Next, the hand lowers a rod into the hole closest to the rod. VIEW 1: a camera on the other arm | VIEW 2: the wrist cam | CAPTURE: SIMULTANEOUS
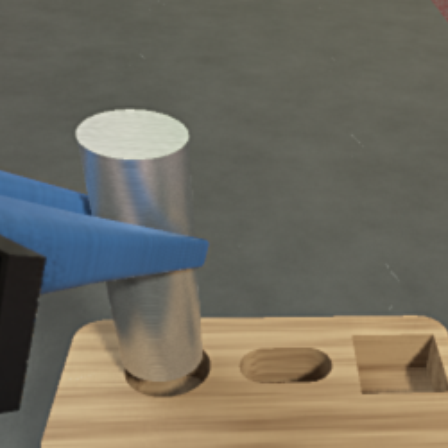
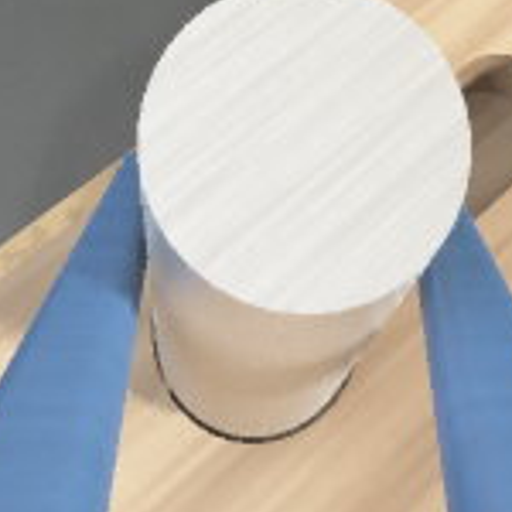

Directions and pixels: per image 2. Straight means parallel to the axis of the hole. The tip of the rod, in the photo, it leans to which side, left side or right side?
left
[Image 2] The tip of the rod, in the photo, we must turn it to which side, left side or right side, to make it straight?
right
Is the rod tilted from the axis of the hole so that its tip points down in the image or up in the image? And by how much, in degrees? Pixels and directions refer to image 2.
Down, 0.1 deg
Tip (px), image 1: [162, 353]
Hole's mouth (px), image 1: [168, 367]
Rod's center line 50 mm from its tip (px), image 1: [145, 228]
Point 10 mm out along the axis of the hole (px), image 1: [164, 346]
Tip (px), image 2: [257, 320]
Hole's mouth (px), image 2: [257, 320]
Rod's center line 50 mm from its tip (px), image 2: [282, 222]
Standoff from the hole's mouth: 7.8 mm
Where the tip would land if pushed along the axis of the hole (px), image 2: [257, 331]
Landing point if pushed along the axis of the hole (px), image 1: [165, 369]
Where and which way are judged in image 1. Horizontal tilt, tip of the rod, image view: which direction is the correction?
Right
